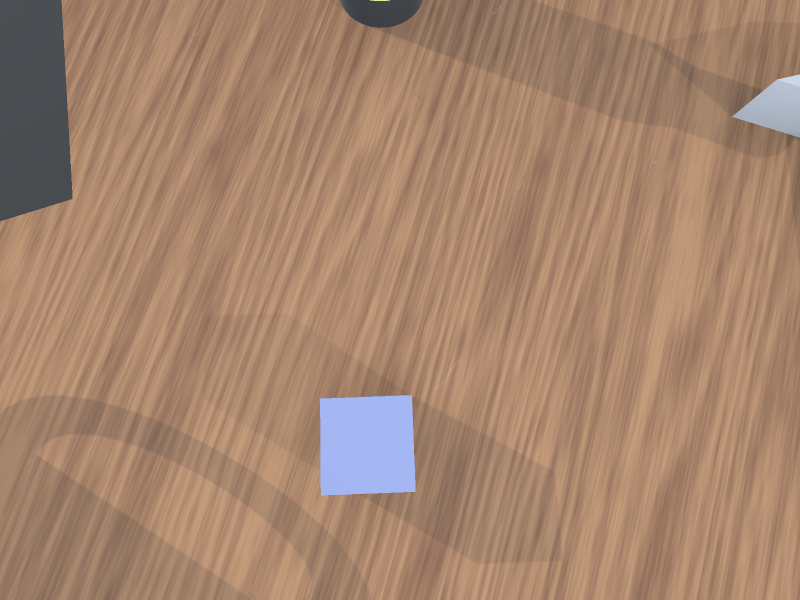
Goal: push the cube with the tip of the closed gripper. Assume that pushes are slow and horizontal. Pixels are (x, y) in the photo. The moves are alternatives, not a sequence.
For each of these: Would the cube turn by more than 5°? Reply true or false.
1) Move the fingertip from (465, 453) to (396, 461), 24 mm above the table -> true
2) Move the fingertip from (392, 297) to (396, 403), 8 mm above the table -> true
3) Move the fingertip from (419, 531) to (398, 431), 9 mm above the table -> true
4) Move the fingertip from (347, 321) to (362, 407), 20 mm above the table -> false
